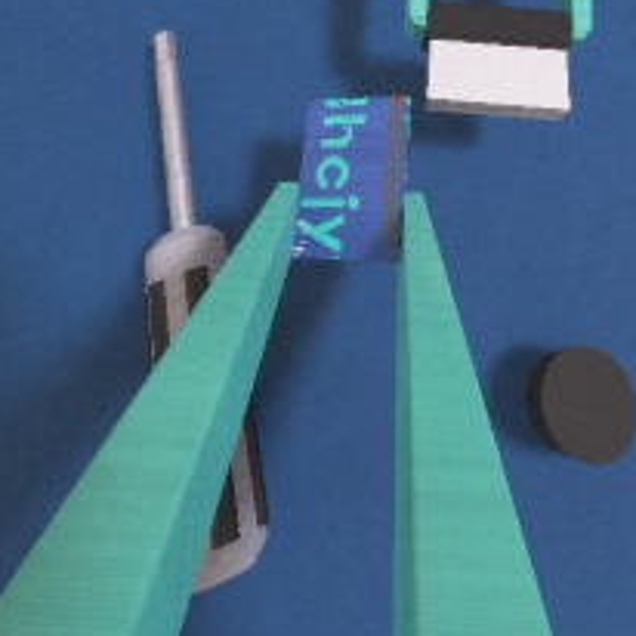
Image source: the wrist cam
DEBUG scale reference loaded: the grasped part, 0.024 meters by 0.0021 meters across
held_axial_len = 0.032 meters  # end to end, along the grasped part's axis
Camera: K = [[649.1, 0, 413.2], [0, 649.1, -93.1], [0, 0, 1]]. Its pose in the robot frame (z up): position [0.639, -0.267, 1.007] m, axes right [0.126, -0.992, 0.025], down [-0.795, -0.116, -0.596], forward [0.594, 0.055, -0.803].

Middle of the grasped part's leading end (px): (359, 99)
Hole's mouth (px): (495, 109)
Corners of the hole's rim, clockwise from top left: (443, 103), (548, 112), (546, 115), (442, 106)
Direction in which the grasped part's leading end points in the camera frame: [0.05, -0.85, 0.53]
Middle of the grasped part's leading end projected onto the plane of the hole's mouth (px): (359, 93)
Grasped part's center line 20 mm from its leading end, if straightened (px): (348, 194)
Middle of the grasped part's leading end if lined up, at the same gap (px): (495, 115)

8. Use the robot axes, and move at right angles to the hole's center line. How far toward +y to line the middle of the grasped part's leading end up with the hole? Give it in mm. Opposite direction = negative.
-31.3

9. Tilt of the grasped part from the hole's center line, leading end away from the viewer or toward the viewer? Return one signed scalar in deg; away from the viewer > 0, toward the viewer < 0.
0

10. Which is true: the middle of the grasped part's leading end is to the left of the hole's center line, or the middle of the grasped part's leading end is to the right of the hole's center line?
Left

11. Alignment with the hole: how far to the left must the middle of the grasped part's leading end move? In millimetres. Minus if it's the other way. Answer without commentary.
-31.3

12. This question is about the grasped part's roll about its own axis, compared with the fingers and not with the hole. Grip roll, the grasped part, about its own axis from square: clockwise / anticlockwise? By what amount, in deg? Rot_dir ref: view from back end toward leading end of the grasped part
Anticlockwise, 24 degrees

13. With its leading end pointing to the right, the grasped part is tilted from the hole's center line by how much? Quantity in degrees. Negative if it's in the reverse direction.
-1

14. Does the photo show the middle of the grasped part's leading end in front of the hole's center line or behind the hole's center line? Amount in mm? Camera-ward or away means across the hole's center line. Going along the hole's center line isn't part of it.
Unclear from this view: somewhere between 11.0 mm in front and 0.0 mm. A closer look or another angle would help.

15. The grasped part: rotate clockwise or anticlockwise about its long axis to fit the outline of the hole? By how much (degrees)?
Clockwise, 24 degrees

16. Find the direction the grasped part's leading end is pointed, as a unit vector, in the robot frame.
[0.99, 0.08, 0.08]

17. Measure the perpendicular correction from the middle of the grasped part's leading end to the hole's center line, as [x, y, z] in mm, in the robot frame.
[2.4, -31.3, -5.3]
